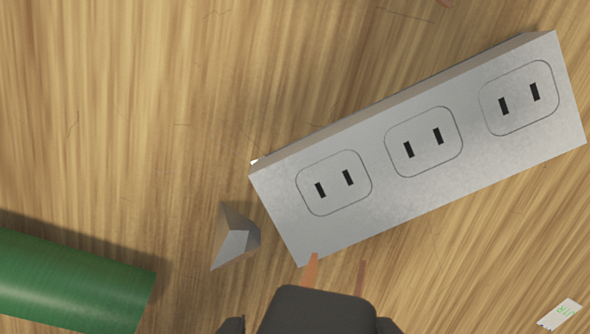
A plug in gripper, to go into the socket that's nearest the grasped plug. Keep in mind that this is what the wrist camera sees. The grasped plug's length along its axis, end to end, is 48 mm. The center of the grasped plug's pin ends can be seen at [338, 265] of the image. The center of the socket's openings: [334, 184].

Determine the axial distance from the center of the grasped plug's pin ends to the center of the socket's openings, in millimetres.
61.5

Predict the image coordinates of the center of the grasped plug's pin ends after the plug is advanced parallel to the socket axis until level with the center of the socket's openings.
[322, 188]

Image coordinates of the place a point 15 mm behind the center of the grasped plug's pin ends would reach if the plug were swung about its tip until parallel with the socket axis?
[346, 300]

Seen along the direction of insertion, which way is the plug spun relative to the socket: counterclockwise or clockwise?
It's spun clockwise.

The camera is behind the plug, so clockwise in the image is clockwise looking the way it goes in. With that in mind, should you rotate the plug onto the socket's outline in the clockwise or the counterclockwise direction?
Rotate it in the counterclockwise direction.

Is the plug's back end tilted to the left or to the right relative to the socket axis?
left

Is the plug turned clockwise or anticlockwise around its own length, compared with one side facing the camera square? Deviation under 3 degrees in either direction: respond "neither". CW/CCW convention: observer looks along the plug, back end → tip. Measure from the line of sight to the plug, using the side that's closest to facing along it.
anticlockwise

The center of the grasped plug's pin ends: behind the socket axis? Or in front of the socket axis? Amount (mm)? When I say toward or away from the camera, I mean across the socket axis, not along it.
0.5 mm behind

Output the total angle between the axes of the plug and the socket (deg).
18
